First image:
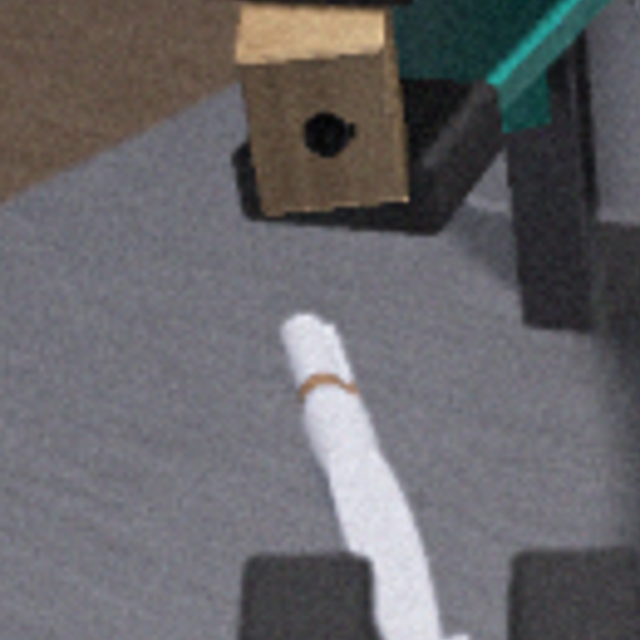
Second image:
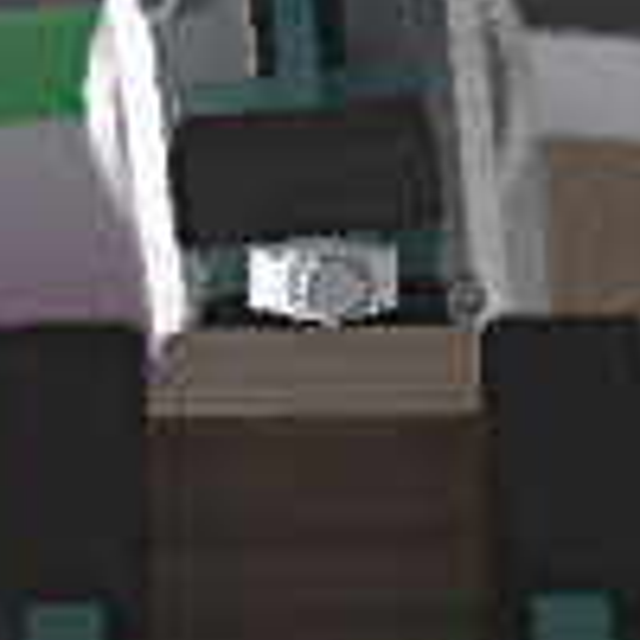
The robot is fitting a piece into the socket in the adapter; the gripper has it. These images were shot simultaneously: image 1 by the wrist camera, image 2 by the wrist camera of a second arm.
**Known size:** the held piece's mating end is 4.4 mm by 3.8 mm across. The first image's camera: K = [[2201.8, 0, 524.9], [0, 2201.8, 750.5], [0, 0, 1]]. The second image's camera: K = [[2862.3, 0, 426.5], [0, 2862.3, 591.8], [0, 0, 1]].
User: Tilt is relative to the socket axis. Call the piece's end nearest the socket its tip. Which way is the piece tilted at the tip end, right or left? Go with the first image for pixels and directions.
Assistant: Left
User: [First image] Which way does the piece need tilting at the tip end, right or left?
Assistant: Right
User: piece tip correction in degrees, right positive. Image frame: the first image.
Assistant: 11
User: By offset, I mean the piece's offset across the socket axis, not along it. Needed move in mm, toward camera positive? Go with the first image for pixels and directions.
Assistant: 1 mm
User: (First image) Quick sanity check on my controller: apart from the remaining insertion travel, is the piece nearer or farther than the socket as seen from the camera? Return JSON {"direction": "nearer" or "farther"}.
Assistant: {"direction": "farther"}
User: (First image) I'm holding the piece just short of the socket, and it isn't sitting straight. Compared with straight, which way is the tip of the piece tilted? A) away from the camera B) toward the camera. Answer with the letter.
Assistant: A
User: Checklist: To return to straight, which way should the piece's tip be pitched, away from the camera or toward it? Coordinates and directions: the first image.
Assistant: The tip should be pitched 3° toward the camera.
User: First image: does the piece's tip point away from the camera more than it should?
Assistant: yes
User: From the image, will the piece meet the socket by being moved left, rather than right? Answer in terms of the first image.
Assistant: No
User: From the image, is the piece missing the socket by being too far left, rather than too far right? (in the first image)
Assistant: Yes
